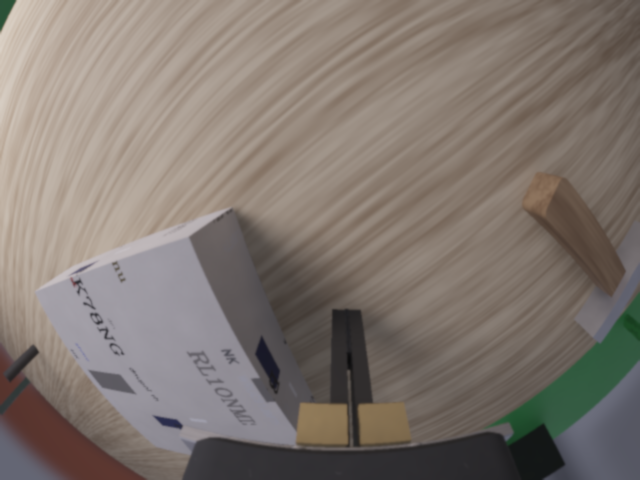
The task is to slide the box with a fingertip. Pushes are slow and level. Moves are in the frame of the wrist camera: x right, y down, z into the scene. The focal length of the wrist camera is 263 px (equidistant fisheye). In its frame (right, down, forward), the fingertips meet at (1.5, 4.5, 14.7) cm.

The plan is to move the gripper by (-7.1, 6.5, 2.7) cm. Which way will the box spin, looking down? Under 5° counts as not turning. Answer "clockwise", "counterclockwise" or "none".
clockwise

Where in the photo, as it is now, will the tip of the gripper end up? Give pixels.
(245, 383)
